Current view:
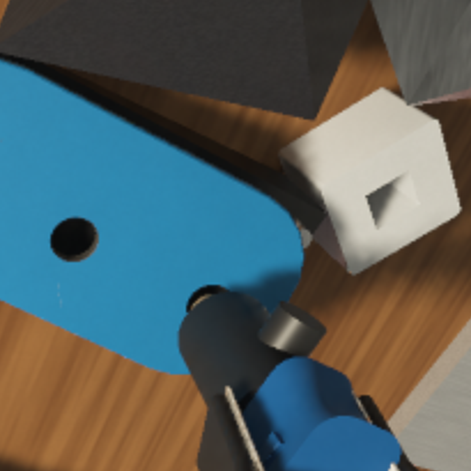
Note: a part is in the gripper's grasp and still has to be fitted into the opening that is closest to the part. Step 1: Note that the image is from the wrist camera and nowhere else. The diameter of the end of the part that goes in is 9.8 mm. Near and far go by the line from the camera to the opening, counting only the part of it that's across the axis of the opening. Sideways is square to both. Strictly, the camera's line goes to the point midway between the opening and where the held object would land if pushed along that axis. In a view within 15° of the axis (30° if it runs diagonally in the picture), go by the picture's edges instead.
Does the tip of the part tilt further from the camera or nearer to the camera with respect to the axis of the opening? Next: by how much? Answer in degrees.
further, 1.9°

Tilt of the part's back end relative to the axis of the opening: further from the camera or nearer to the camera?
nearer

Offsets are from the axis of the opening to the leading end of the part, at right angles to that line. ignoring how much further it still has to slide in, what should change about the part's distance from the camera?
make it farther

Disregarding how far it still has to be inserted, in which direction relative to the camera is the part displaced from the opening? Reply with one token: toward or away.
toward

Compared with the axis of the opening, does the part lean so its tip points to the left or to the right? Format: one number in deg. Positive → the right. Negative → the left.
-1.4

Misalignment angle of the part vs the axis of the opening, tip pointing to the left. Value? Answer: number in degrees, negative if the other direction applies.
1.4

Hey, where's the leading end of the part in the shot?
(211, 313)

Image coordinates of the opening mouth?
(209, 305)

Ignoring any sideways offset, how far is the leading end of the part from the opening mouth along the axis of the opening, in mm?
6.6 mm

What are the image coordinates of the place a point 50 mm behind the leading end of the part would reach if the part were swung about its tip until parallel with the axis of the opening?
(284, 447)

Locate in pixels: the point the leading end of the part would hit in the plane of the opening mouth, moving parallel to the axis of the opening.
(203, 299)

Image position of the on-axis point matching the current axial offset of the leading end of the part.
(217, 319)
